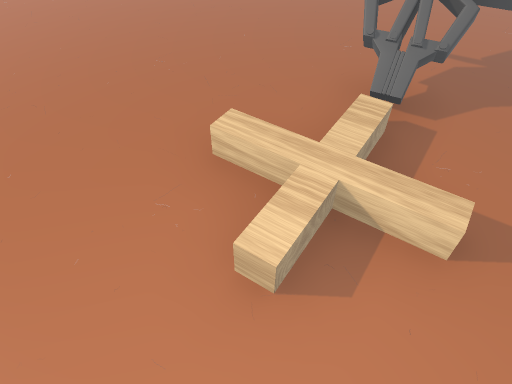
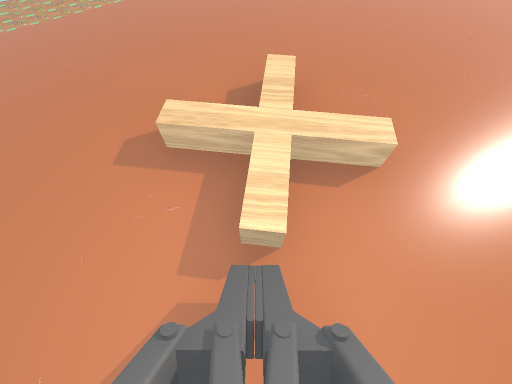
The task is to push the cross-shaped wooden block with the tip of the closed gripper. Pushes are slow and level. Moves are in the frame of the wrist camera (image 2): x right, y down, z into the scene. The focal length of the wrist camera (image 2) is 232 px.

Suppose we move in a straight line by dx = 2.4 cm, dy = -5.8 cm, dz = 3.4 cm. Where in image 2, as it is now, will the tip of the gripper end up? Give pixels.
(297, 157)

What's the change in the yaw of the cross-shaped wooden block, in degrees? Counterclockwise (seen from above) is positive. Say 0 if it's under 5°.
13
